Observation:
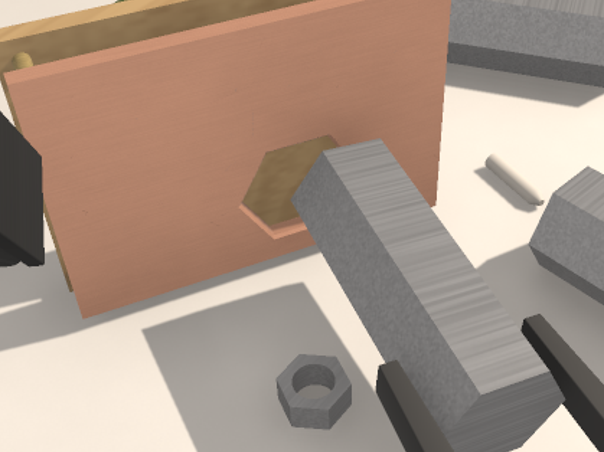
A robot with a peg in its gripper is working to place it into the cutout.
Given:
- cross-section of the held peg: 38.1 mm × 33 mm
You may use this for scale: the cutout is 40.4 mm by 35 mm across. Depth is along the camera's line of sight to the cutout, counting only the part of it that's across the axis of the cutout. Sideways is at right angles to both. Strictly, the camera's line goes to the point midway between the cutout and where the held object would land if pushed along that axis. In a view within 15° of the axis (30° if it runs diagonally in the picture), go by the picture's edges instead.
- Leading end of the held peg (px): (347, 185)
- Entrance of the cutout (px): (301, 188)
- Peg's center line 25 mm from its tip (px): (382, 239)
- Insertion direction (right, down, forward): [-0.42, -0.63, 0.65]
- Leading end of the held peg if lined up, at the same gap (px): (317, 213)
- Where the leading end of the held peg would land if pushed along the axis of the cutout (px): (330, 161)

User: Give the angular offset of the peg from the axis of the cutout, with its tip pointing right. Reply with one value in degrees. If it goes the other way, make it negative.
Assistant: 1

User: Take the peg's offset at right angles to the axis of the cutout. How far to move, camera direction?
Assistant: 2.6 mm away from the camera.

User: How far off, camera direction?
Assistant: 2.6 mm too close to the camera.

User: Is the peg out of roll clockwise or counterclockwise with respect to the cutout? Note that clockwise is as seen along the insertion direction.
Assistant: Clockwise

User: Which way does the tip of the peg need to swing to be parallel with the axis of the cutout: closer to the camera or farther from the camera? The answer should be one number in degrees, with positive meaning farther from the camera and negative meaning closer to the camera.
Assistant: 2

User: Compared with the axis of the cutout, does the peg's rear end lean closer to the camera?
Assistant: No

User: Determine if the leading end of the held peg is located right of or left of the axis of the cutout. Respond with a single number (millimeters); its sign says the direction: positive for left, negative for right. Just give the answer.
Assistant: -12.6
